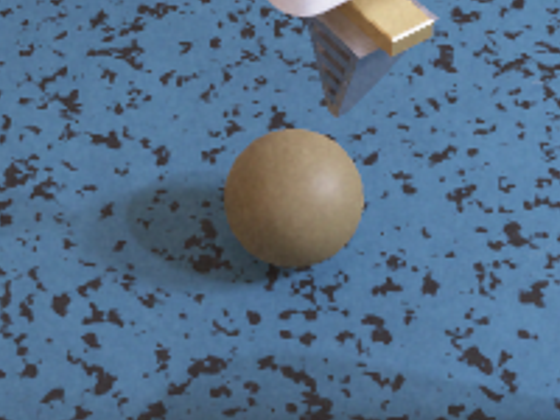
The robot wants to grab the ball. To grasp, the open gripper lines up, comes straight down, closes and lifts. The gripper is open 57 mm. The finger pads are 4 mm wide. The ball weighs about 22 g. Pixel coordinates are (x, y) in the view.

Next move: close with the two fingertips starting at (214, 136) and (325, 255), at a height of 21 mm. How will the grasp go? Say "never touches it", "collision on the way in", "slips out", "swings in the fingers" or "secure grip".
secure grip
